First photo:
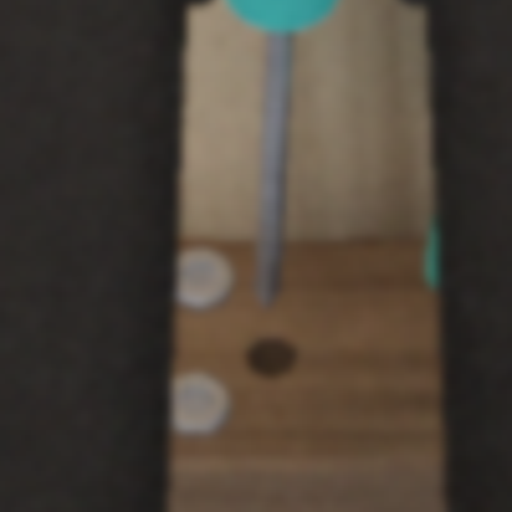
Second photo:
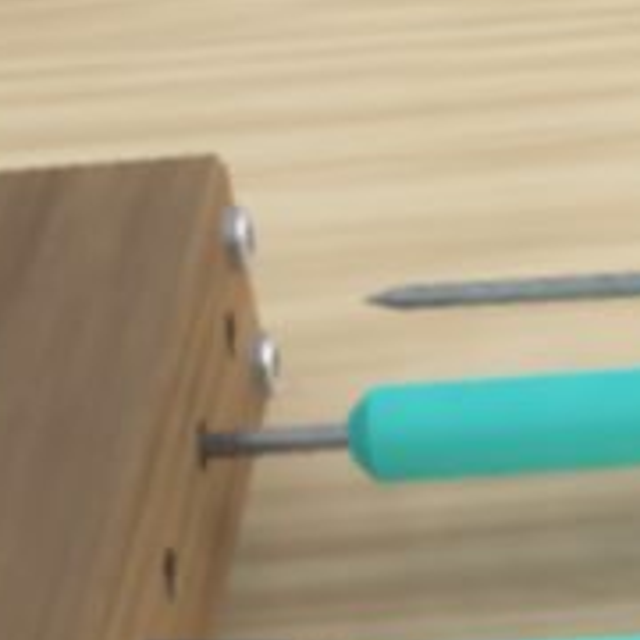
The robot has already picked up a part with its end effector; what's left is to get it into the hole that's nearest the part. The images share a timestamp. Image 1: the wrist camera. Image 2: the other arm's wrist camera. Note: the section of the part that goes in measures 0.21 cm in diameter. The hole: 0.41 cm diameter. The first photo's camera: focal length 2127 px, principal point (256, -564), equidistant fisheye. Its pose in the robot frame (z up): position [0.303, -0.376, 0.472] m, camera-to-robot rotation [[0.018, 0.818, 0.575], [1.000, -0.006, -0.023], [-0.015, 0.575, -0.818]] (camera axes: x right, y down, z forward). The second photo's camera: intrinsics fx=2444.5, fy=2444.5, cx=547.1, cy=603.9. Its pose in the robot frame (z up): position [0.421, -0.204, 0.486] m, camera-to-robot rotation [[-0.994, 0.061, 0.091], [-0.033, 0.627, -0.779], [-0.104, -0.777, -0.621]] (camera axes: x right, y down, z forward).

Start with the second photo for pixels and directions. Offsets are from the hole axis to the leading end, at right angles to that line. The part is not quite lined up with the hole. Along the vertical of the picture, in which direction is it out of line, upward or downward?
Upward

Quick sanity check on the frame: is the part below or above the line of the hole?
Above

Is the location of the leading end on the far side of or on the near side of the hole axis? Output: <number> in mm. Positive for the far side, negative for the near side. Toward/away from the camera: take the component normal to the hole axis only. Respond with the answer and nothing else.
-1.0

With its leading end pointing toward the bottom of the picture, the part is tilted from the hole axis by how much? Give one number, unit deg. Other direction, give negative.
-1

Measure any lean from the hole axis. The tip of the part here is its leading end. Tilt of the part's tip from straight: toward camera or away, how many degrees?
Away, 2°

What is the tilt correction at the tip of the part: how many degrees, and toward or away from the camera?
2° toward the camera

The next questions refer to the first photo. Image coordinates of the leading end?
(266, 308)

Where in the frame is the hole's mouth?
(271, 355)

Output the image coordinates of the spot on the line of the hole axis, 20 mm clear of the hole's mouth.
(267, 230)

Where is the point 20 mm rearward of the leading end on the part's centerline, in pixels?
(273, 170)

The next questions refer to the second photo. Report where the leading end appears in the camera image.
(362, 300)

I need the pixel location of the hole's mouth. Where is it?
(231, 333)

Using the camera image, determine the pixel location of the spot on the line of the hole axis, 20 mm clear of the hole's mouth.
(465, 316)

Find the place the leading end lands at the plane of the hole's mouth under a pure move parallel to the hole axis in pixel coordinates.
(227, 310)

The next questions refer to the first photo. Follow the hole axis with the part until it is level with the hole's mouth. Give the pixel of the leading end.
(268, 377)

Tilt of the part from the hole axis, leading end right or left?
left

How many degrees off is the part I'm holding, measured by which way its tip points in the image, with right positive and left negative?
-2°
